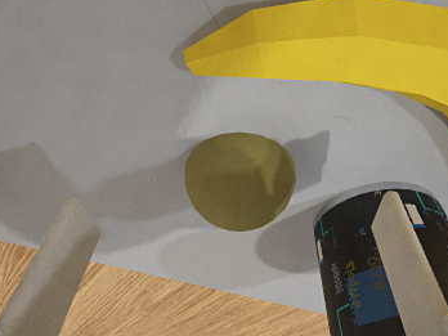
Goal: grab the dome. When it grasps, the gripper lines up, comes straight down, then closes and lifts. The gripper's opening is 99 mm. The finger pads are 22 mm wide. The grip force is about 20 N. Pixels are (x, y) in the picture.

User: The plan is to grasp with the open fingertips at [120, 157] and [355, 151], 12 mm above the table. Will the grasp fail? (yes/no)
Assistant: yes
